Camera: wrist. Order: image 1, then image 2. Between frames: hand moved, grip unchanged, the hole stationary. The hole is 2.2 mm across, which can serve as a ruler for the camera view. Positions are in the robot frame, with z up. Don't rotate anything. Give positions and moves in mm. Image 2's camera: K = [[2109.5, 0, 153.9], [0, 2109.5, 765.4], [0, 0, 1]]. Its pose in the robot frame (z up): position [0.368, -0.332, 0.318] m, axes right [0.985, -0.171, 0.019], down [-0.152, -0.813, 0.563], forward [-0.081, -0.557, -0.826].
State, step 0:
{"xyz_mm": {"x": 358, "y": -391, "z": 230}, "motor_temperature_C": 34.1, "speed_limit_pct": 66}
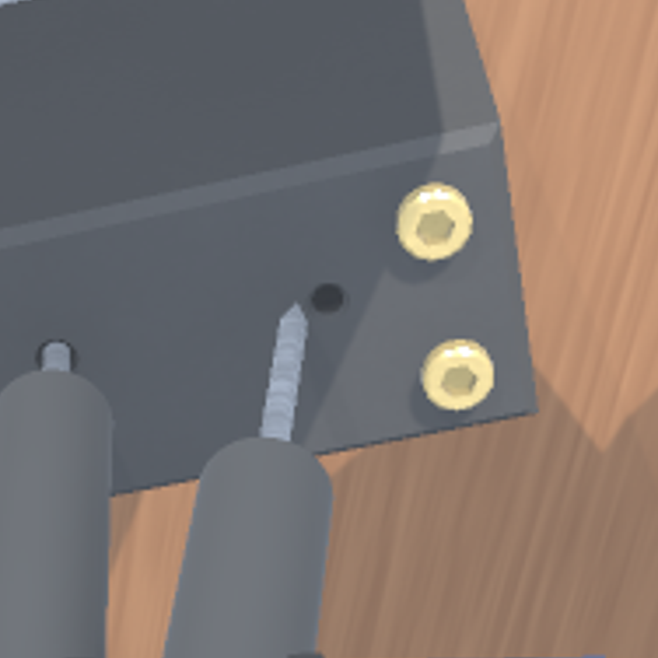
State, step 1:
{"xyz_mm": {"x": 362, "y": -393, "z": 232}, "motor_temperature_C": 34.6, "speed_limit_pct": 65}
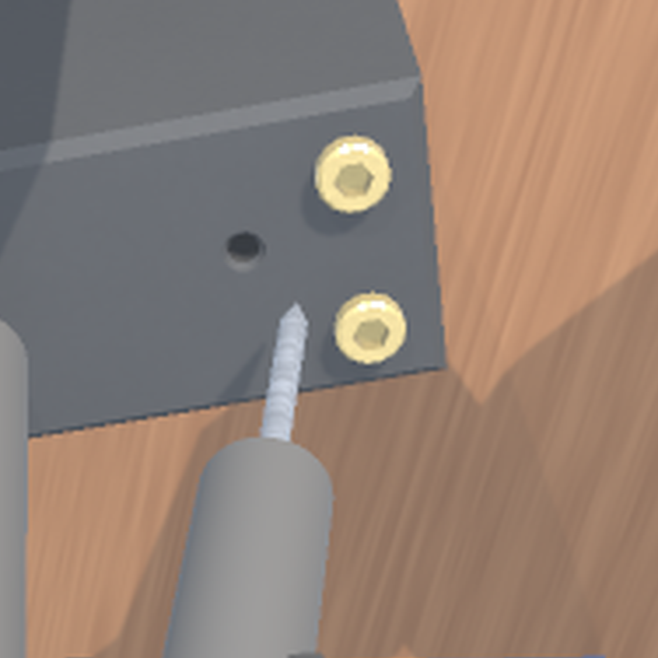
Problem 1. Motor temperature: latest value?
34.6 C

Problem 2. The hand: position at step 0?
{"x": 358, "y": -391, "z": 230}
